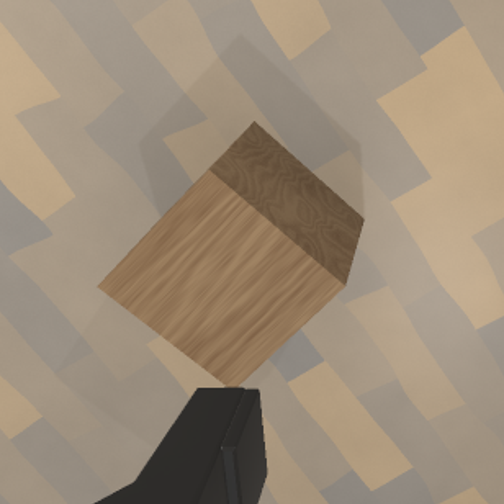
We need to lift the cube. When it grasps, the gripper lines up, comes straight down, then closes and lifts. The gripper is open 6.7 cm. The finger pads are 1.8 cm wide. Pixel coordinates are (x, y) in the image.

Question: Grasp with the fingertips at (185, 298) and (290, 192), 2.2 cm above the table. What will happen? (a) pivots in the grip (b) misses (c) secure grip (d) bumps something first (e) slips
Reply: d
